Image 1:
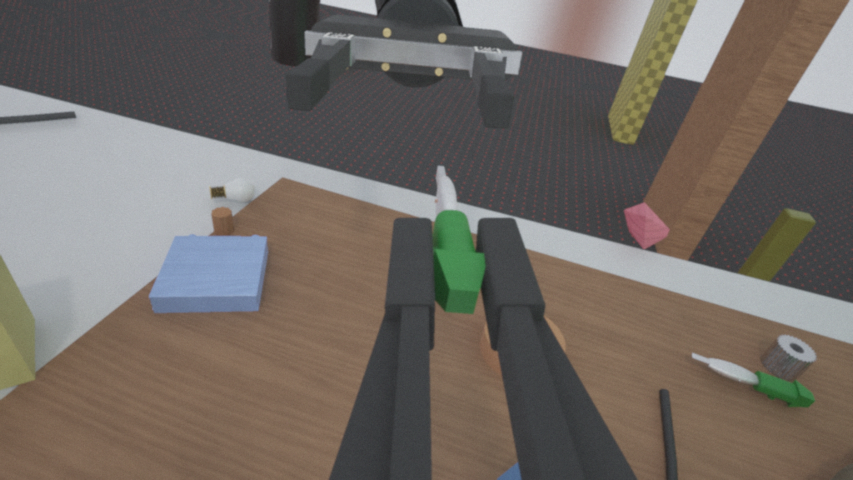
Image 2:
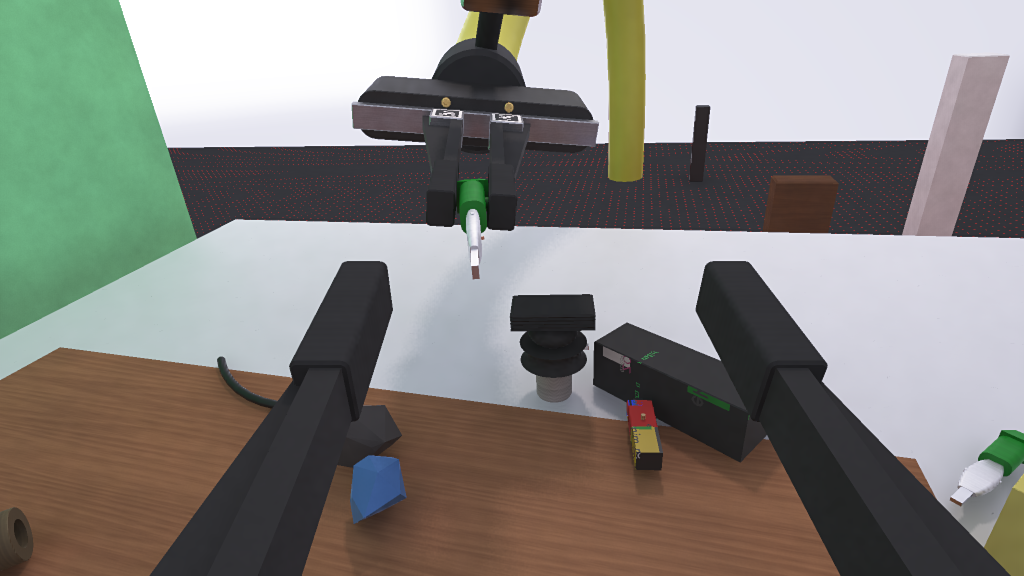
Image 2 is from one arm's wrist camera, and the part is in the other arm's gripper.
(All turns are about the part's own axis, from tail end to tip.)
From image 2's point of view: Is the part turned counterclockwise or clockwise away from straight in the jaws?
counterclockwise
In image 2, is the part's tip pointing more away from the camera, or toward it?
toward
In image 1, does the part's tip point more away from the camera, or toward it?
away
